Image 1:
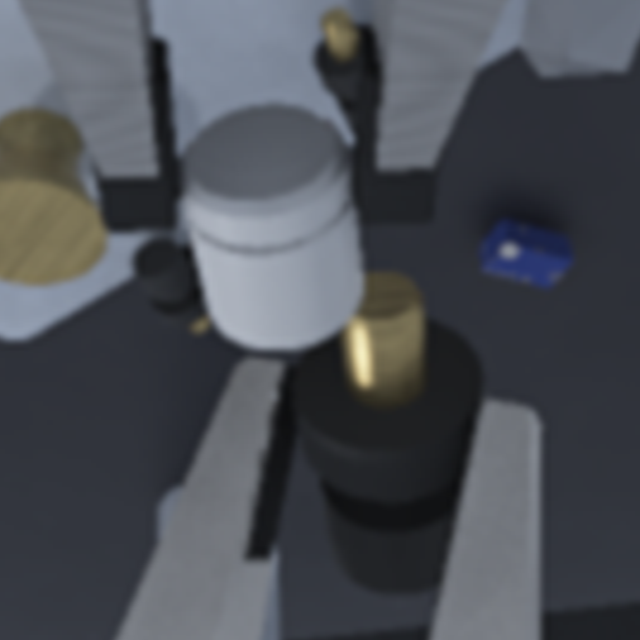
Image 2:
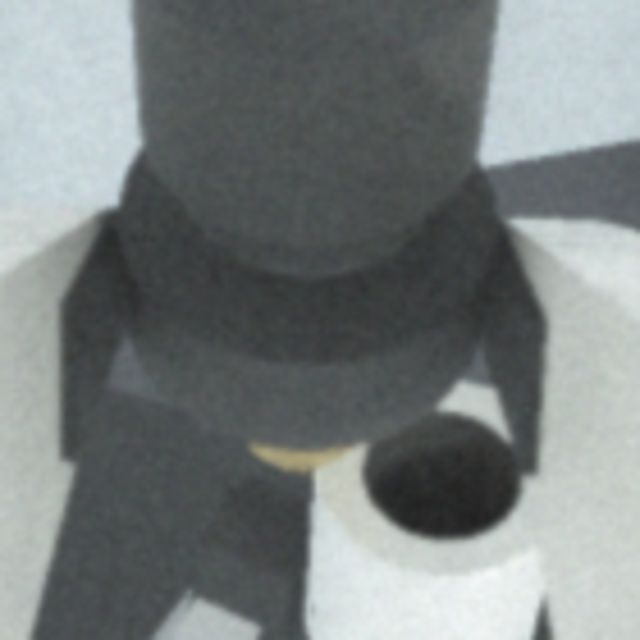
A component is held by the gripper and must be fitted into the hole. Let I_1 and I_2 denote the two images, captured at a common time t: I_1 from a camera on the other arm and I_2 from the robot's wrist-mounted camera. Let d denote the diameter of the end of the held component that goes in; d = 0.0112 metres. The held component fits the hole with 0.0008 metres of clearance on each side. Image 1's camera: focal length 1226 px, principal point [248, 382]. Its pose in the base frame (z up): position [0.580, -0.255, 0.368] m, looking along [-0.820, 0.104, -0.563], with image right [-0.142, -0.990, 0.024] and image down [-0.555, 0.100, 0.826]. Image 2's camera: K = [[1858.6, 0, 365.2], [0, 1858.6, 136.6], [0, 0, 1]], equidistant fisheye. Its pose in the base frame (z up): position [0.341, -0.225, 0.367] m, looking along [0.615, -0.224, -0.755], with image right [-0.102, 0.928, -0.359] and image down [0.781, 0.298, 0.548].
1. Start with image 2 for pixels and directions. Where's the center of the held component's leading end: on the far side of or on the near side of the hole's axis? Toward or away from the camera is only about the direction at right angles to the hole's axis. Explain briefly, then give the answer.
Image 2: leading end at [300, 420], hole at [442, 474]
Image 1: leading end at [379, 295], hole at [285, 293]
Let g be the gap along the axis, d the offset away from image 2's camera, and s the offset to the right in image 2
s ≈ -12.0 mm
In image 2 it looks 2.5 mm out along the axis: 0.58 g + 0.81 d + 0.05 s = 2.5
In image 1 it looks 2.4 mm out along the axis: 0.71 g - 0.66 d - 0.26 s = 2.4
Solving: g = 1.5 mm, d = 2.7 mm
So: far side

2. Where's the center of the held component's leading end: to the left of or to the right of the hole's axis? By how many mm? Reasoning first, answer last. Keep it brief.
Leading end at [300, 420], hole at [442, 474]
Gap along the axis ≈ 1.5 mm
Pushed straight in, it lands at [299, 431]
Its miss has a component of 146.9 px left
Scale that way ≈ 12.27 px/mm
Offset = 146.9 / 12.27 = 12.0 mm
So: 12.0 mm left

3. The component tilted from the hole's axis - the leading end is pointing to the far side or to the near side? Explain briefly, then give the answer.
If it were straight, the component would be seen about 37° from end-on
It's seen about 34° from end-on
Its tail end leans 37 - 34 = 3° to the near side, so its leading end points to the far side
So: far side

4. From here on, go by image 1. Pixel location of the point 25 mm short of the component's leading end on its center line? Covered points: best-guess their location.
[390, 421]

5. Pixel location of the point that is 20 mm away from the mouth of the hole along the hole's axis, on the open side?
[302, 390]

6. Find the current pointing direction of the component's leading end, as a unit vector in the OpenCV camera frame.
[-0.14, -0.69, -0.71]

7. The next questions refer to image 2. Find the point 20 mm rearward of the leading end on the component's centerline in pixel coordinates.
[305, 267]

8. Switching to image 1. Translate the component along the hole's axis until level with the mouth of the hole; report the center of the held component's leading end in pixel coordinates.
[379, 287]
